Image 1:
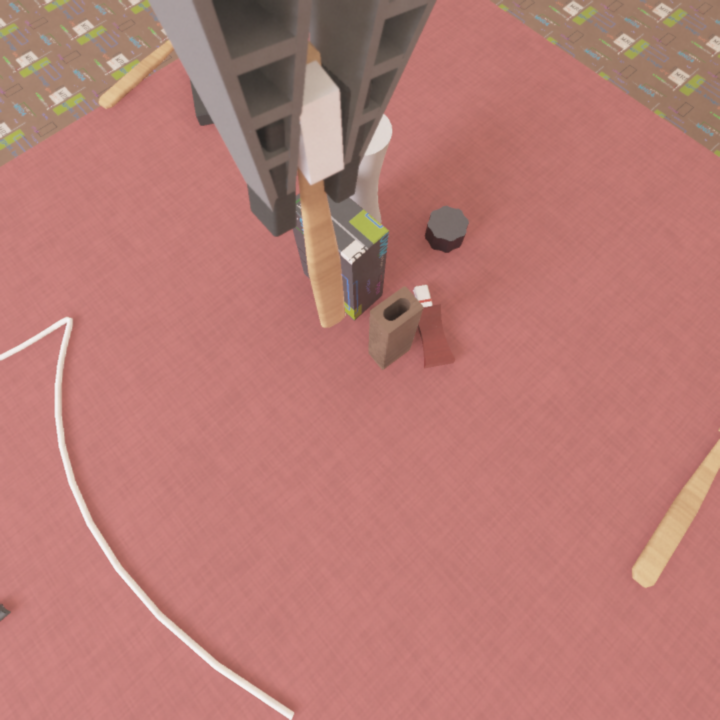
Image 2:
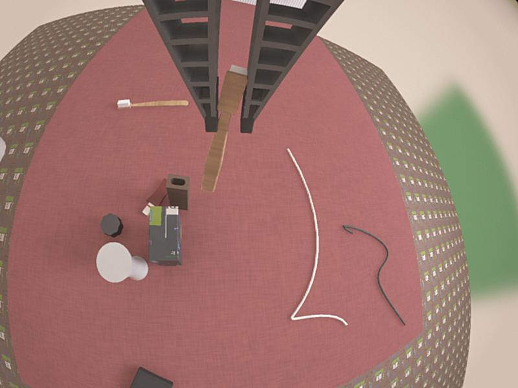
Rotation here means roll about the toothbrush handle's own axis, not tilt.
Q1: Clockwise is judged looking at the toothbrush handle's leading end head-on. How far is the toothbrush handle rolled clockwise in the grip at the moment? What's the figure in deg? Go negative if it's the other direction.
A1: -9

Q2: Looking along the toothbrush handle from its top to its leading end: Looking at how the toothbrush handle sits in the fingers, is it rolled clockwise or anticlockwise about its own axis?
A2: Clockwise

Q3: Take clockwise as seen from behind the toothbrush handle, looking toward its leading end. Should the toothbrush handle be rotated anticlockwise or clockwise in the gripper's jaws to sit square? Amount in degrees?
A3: Anticlockwise, 9 deg

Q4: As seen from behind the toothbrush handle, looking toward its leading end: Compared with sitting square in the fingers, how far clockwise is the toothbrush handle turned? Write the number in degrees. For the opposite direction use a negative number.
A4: +9
